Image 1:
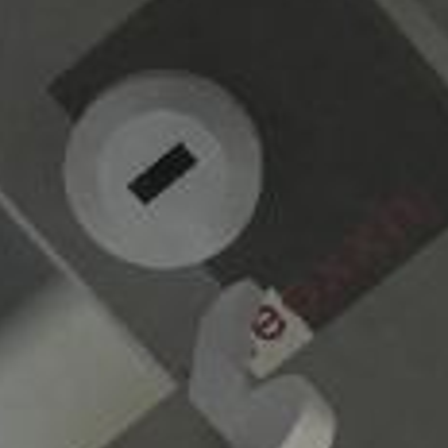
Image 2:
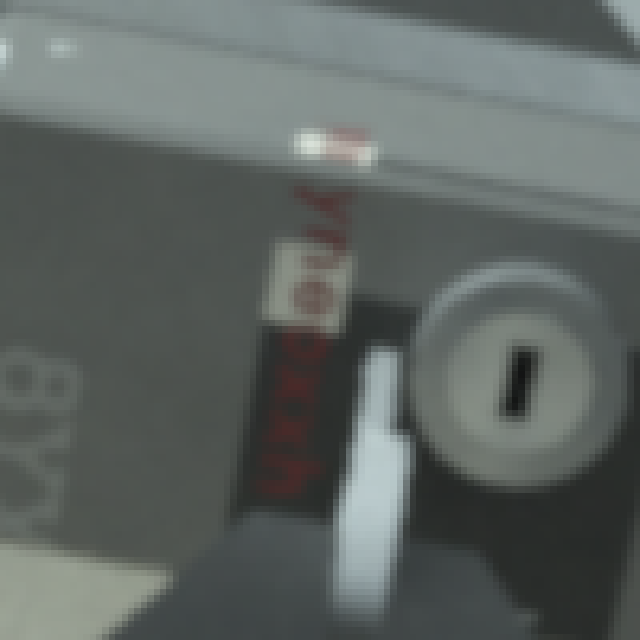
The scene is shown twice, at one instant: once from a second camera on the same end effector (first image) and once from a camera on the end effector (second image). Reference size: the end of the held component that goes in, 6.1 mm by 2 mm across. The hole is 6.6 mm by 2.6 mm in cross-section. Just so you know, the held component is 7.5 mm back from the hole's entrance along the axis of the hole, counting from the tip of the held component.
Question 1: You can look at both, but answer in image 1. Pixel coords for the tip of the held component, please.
(235, 297)
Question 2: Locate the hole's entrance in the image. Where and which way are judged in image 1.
(162, 173)
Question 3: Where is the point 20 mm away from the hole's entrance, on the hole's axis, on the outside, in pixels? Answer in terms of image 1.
(146, 236)
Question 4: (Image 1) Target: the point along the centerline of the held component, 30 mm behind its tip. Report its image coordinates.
(220, 420)
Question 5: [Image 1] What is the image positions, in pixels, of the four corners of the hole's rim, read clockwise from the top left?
(126, 185), (180, 140), (198, 161), (144, 206)
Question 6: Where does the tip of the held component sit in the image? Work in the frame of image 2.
(380, 375)
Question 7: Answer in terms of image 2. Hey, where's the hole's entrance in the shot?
(519, 382)
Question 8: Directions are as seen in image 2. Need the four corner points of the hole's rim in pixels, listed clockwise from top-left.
(511, 342), (542, 348), (526, 422), (496, 416)
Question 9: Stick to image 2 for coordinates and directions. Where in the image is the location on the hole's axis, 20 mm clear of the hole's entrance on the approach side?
(523, 467)
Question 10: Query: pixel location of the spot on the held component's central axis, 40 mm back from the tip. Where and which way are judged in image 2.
(356, 573)
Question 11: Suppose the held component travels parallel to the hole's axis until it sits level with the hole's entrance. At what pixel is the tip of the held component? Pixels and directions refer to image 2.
(383, 346)
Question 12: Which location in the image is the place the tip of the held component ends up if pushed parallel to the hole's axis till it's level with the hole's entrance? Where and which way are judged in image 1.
(238, 272)
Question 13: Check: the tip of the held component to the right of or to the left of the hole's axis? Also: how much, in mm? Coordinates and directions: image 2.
left, 11.4 mm
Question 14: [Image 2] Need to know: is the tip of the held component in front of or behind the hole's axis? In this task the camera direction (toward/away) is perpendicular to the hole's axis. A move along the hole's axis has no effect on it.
in front
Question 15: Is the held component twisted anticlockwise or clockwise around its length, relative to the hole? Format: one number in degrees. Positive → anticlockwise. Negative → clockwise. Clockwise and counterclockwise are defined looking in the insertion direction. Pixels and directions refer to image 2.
0
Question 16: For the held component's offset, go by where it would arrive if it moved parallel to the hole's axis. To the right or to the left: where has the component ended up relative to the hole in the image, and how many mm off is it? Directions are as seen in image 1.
To the right, 8.5 mm
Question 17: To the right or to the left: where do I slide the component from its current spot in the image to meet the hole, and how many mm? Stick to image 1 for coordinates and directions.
To the left, 8.5 mm
